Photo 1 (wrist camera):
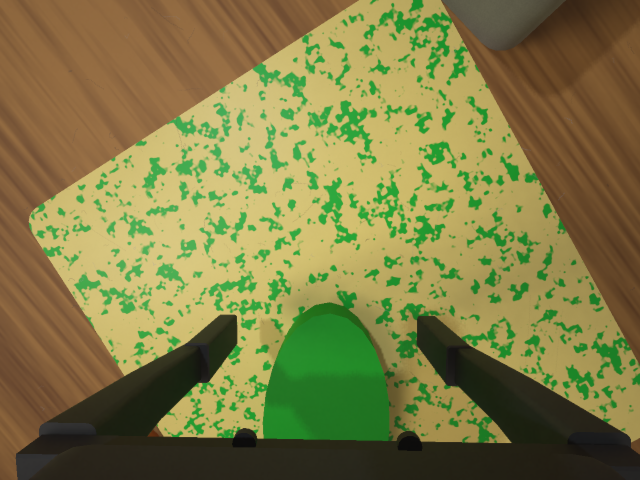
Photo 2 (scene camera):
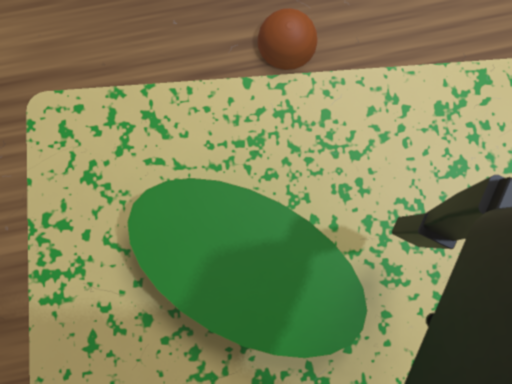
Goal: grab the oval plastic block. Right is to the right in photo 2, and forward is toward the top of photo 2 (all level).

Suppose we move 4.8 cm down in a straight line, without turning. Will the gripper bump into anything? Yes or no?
Yes
